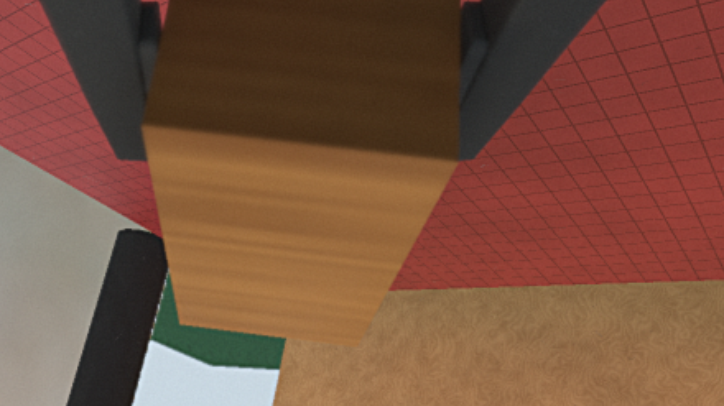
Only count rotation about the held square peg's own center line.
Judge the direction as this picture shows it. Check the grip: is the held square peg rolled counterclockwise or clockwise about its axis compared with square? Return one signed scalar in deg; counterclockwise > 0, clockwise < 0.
-8
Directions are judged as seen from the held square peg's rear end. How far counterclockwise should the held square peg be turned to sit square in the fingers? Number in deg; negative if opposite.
8
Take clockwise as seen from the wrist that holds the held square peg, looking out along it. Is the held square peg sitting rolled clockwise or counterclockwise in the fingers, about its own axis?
clockwise
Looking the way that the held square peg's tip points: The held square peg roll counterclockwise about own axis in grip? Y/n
no
